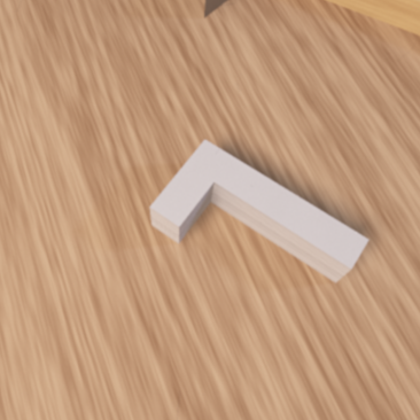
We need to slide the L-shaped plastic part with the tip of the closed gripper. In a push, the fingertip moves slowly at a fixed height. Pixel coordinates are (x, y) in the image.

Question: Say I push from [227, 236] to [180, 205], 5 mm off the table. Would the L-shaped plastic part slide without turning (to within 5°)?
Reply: No
